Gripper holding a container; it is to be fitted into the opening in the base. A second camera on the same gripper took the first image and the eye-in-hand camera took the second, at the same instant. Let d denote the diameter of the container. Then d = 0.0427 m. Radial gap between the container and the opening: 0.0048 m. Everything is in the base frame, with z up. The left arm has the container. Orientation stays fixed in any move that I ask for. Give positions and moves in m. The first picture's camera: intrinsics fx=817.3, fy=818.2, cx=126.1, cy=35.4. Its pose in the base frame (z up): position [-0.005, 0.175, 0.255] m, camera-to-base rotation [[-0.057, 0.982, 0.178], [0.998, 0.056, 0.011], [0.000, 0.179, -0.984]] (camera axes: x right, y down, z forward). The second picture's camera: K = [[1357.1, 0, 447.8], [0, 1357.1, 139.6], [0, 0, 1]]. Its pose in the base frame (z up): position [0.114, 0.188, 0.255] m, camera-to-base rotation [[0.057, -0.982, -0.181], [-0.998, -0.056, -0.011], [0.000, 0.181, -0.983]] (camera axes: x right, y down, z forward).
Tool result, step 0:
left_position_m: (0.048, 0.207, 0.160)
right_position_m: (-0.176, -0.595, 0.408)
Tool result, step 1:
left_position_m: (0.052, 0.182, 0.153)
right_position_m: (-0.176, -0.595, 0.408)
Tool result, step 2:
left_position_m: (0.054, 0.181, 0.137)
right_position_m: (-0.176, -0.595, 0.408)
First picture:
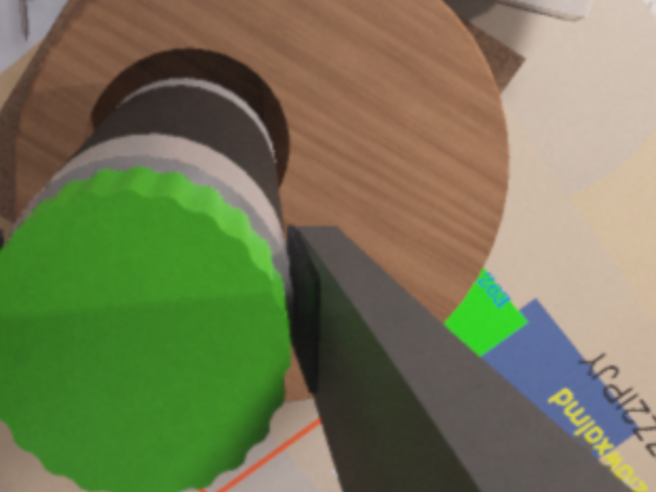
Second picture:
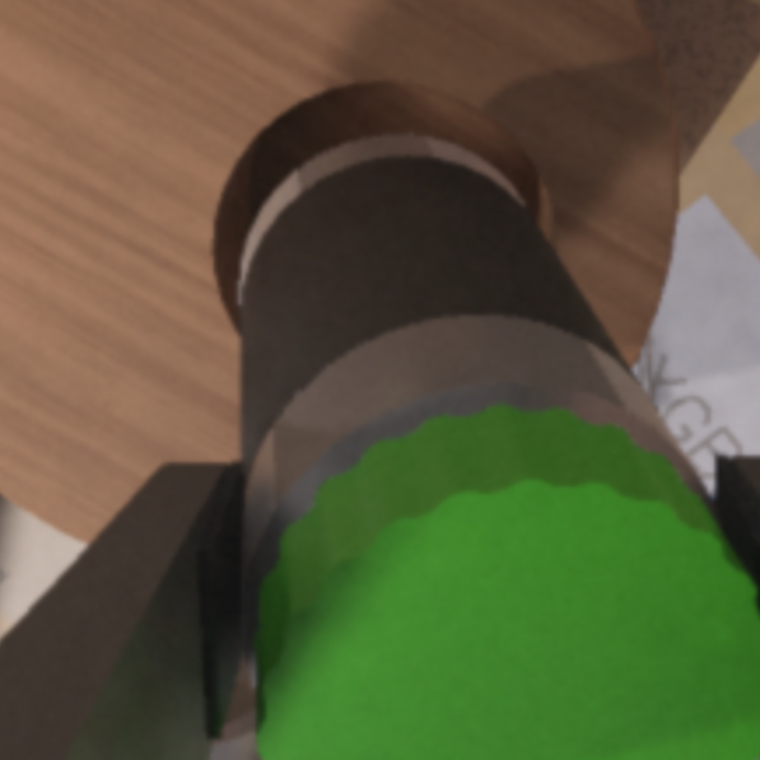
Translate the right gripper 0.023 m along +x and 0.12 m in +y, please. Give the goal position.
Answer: (-0.153, -0.475, 0.408)
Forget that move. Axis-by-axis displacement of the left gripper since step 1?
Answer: (0.002, -0.001, -0.016)
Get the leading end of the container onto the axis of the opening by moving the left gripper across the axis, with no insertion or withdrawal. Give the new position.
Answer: (0.054, 0.183, 0.137)
